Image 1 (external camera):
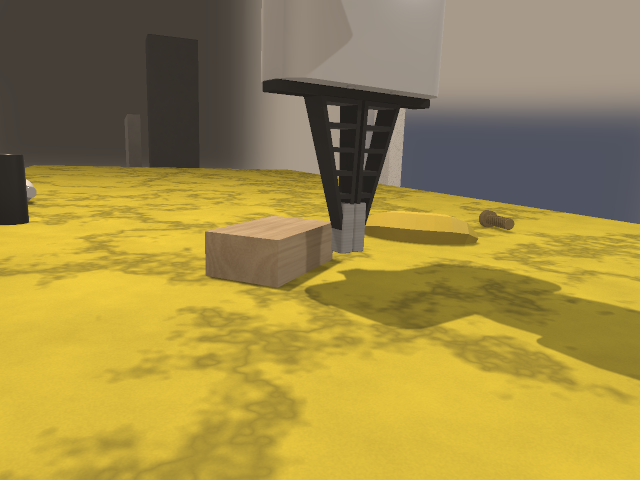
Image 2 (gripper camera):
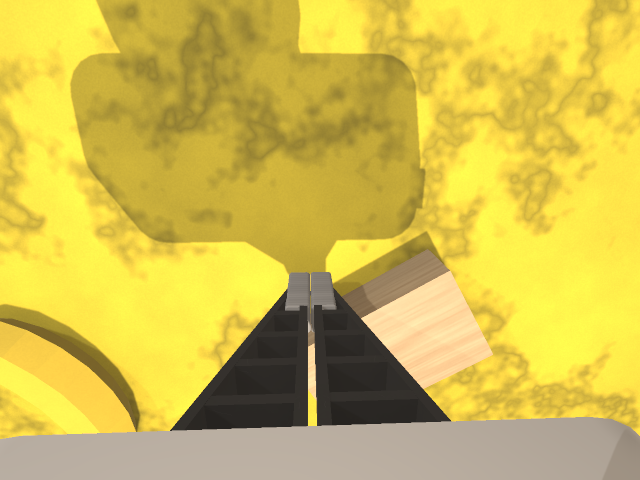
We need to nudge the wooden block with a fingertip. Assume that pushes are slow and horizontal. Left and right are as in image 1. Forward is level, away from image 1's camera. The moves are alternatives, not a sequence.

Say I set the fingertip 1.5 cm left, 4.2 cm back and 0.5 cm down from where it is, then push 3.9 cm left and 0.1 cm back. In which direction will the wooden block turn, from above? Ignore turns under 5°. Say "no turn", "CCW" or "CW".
CW

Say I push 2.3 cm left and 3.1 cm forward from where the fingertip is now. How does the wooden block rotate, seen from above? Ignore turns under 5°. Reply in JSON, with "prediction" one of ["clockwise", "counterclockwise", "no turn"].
{"prediction": "counterclockwise"}

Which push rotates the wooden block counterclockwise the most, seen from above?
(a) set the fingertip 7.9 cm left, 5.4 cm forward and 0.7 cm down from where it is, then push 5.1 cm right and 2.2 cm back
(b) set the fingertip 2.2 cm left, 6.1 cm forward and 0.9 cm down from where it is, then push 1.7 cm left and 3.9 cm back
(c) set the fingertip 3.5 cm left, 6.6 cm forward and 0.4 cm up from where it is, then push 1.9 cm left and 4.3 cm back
(c)

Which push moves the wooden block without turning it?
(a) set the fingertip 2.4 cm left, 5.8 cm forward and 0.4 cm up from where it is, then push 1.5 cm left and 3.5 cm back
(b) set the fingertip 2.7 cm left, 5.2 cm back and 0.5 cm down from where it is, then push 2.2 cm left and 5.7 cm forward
(a)

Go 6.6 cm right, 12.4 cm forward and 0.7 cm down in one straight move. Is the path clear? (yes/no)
no

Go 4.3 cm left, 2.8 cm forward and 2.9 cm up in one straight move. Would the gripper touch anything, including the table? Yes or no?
Yes

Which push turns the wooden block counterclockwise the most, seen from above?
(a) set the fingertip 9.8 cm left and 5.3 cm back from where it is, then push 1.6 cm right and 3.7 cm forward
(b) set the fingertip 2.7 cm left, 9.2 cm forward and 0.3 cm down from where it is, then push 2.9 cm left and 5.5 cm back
(b)
